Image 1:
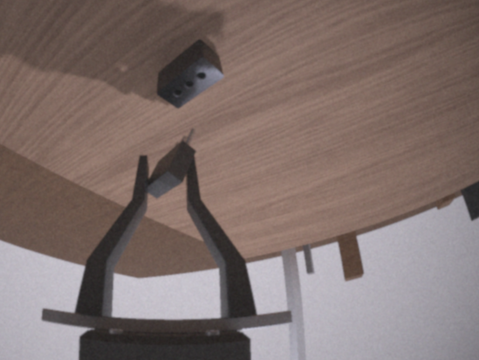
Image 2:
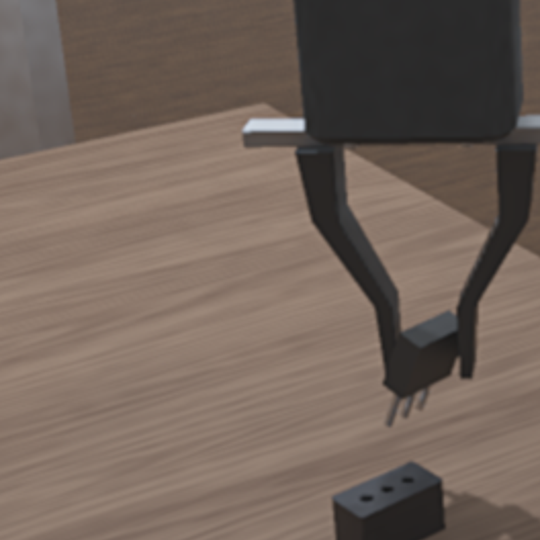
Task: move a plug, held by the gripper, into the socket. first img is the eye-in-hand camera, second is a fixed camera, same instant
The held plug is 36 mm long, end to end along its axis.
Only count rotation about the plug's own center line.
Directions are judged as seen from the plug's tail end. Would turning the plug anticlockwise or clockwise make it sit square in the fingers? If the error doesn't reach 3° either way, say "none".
Anticlockwise
